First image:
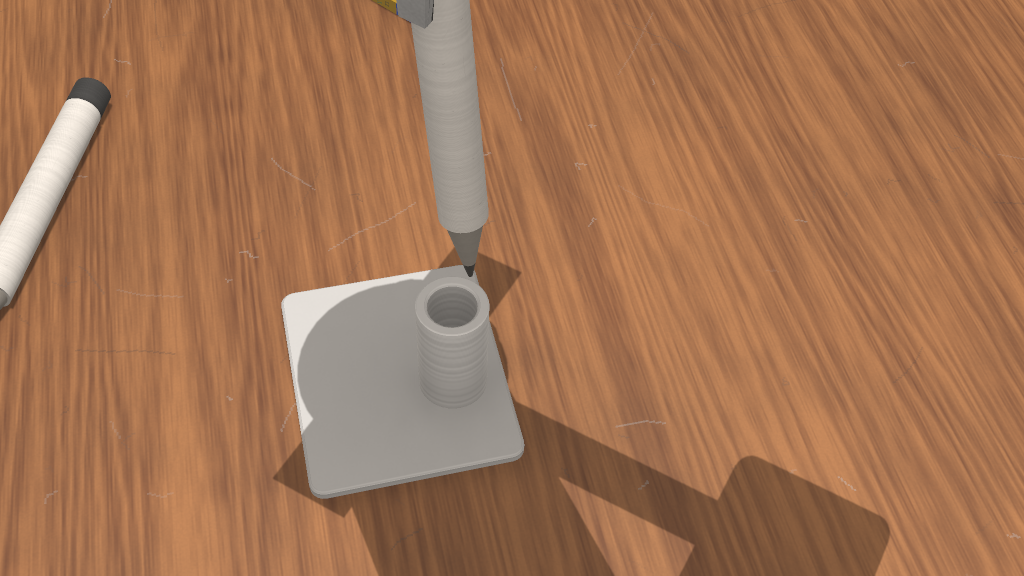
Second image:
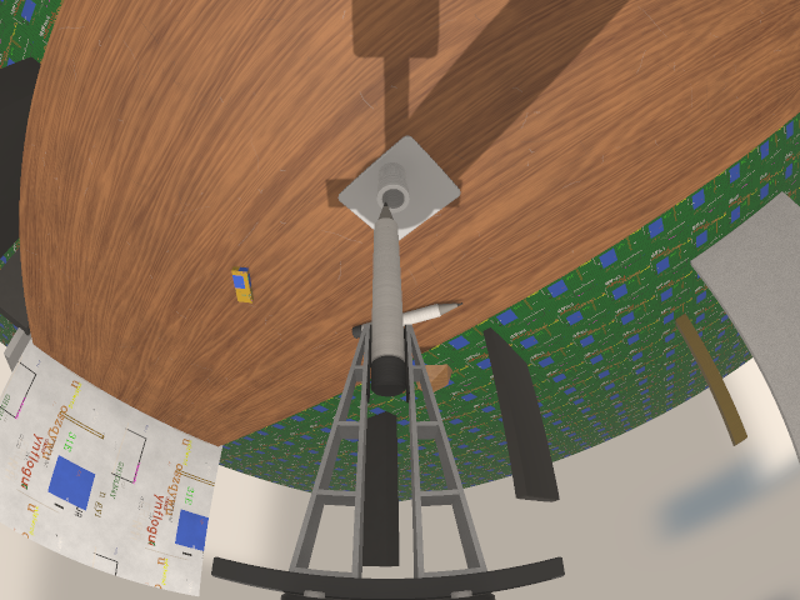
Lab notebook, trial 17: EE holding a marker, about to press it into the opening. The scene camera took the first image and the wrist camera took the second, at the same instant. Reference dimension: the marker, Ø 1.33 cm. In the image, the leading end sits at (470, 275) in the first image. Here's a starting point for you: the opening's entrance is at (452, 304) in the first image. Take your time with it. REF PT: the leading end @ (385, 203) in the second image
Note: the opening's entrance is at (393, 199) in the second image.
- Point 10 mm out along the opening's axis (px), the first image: (452, 283)
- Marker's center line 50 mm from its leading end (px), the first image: (455, 143)
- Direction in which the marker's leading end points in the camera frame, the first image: [0.05, 0.64, 0.77]
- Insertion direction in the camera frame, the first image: [-0.03, 0.61, 0.79]
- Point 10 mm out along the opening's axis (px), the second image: (393, 207)
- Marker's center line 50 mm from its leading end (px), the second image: (386, 258)
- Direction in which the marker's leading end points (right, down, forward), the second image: [-0.01, -0.77, 0.64]
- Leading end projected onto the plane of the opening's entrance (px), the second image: (385, 195)
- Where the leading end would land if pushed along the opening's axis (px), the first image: (470, 297)

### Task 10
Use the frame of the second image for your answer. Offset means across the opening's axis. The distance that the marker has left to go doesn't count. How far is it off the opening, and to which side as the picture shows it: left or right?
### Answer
5 mm to the left

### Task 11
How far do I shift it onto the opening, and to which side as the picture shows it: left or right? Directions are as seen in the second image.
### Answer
5 mm to the right

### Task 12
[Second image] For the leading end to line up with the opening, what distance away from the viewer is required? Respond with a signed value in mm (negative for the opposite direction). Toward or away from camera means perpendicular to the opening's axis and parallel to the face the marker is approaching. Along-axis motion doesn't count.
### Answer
3

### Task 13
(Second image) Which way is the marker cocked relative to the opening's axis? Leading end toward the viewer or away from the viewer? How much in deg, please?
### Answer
Toward, 5 degrees

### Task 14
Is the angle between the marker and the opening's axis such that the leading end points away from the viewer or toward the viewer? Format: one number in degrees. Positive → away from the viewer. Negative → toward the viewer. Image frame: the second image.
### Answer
-5
